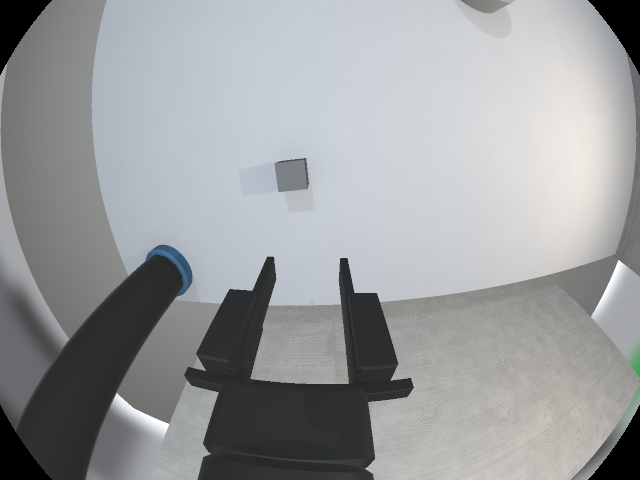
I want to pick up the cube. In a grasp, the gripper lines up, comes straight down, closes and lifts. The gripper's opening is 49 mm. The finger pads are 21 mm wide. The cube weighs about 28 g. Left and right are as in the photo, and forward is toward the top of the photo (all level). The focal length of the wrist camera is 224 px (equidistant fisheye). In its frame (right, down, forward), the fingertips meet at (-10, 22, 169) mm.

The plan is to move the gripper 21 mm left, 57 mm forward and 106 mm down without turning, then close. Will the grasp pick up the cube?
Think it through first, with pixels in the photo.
Open fingertips: (271, 174) and (314, 173)
Their height above the table: 15 mm
Way in: clear.
The fingers overlap it by 17 mm from their tips.
Width at the pads: 33 mm
Once gripped, the pads press on it head-on.
Weight: about 28 g
Center of mass: (292, 174), 0 mm horizontally from the middle of where it's gripped
The pads can hold that.
Answer: Yes.
